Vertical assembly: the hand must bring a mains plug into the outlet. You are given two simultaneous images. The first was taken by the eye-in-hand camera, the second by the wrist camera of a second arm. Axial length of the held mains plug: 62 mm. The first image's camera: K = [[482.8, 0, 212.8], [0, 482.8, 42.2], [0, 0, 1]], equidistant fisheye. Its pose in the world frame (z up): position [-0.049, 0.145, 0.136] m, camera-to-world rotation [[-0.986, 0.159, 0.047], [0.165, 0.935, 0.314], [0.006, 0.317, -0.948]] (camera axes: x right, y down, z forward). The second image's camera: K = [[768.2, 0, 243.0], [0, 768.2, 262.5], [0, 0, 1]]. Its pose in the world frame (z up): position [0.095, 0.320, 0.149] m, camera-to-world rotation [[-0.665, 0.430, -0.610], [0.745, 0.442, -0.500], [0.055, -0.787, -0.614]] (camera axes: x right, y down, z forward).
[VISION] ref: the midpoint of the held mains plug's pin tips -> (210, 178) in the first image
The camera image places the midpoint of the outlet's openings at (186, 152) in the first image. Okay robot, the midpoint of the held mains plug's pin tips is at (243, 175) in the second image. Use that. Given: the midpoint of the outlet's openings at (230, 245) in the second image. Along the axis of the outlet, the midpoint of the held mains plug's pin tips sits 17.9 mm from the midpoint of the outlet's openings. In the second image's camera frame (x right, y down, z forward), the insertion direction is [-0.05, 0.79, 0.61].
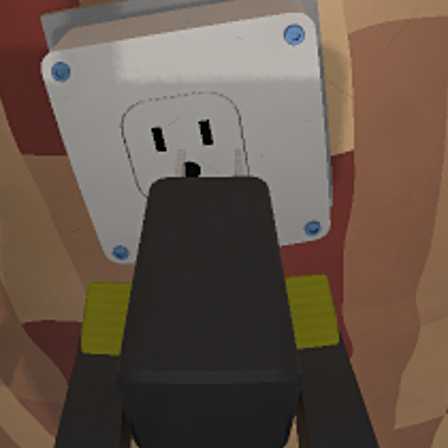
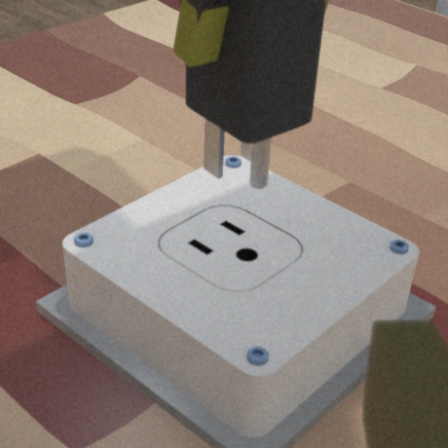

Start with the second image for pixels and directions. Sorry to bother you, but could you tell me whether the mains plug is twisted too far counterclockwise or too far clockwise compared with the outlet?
Clockwise
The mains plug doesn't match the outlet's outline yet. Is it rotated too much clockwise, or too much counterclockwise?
It's rotated too much clockwise.
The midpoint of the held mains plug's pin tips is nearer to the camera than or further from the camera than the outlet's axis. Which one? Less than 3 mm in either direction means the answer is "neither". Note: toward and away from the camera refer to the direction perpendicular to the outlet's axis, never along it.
Further
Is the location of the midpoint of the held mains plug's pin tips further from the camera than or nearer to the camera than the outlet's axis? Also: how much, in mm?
7 mm further
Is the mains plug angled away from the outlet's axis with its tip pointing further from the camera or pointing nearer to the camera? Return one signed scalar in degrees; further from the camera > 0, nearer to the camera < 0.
0
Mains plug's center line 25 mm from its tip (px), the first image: (210, 252)
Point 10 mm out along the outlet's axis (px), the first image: (184, 173)
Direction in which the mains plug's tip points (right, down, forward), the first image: [-0.01, -0.32, 0.95]
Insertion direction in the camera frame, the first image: [-0.01, -0.32, 0.95]
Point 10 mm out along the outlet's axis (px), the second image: (232, 214)
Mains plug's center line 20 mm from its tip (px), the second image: (248, 106)
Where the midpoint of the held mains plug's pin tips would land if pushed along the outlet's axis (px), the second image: (240, 230)
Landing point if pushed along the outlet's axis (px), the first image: (210, 140)
